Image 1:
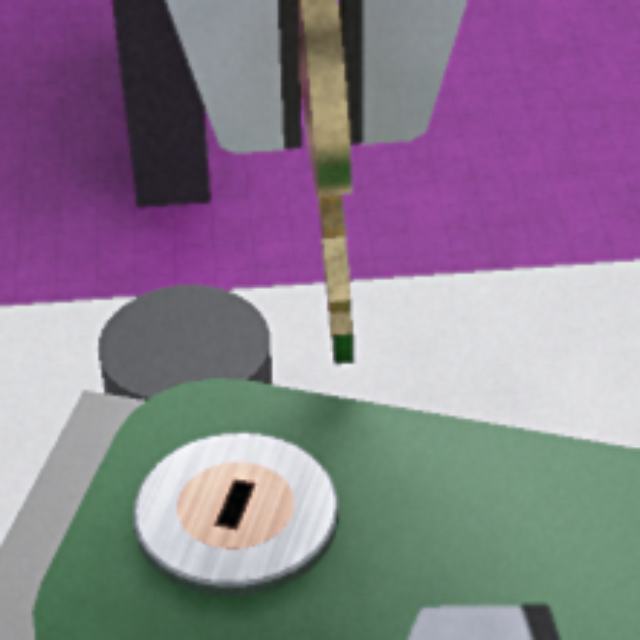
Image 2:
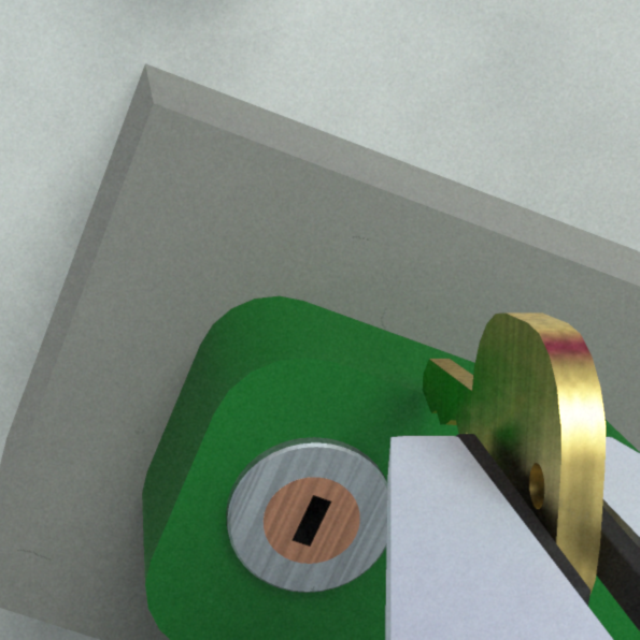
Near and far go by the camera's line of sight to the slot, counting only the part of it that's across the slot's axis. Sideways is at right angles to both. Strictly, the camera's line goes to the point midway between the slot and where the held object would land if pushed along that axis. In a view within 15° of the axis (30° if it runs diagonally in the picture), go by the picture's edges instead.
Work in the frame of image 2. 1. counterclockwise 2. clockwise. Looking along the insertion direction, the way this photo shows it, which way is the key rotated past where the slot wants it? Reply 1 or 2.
1
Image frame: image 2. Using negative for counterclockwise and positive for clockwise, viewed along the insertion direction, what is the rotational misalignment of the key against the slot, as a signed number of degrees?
-20°
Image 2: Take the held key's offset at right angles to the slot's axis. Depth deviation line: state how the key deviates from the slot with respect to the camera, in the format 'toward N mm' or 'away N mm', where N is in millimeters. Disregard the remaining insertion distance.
toward 11.8 mm
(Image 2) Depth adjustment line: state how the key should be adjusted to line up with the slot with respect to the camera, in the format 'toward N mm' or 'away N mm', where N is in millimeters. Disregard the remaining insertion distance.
away 11.8 mm
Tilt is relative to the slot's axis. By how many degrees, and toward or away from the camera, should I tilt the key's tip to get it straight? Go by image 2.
10 degrees, toward the camera.
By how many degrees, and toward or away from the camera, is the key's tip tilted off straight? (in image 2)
10 degrees, away from the camera.
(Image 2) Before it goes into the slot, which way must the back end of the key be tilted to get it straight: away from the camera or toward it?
The back end must be tilted 10° away from the camera.
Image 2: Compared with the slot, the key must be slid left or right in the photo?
Left
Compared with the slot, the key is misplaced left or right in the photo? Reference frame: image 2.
Right
